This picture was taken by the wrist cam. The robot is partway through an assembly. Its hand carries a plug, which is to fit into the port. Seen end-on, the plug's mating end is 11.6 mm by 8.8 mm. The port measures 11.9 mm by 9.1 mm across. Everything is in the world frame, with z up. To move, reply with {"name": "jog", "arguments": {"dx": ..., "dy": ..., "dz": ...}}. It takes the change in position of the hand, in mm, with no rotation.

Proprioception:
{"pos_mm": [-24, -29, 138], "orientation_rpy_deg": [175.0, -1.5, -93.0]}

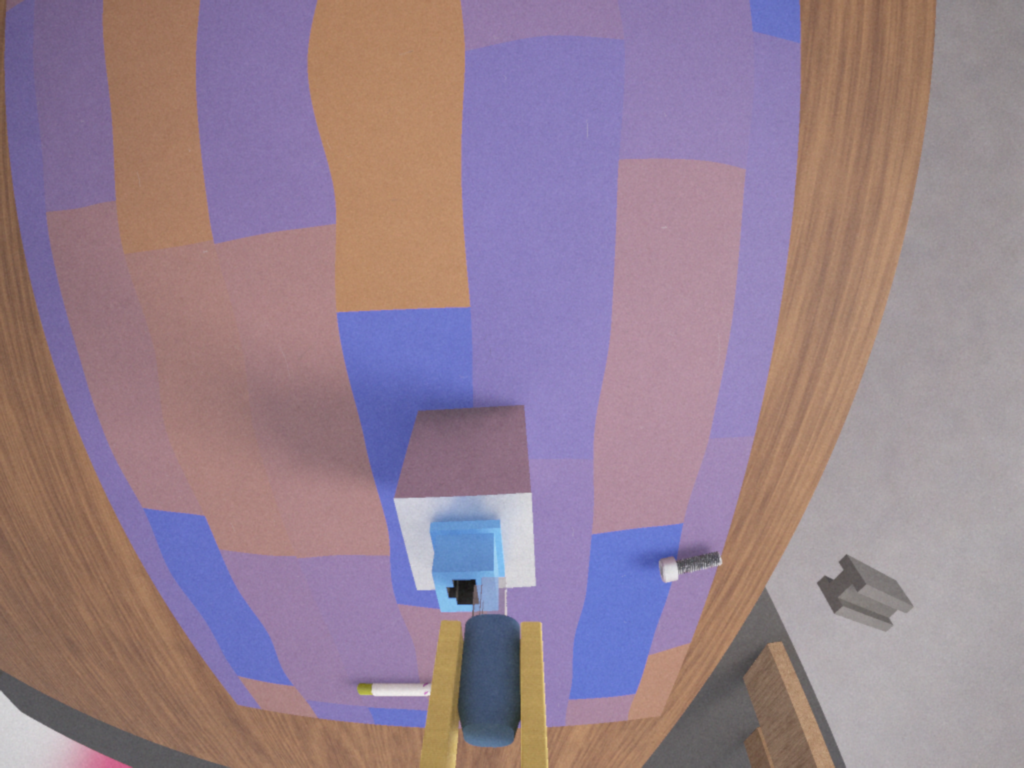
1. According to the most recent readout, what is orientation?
[175.0, -1.5, -93.0]
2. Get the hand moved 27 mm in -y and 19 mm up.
{"name": "jog", "arguments": {"dx": 0, "dy": -27, "dz": 19}}
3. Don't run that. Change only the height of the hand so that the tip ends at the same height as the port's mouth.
{"name": "jog", "arguments": {"dx": 0, "dy": 0, "dz": -5}}
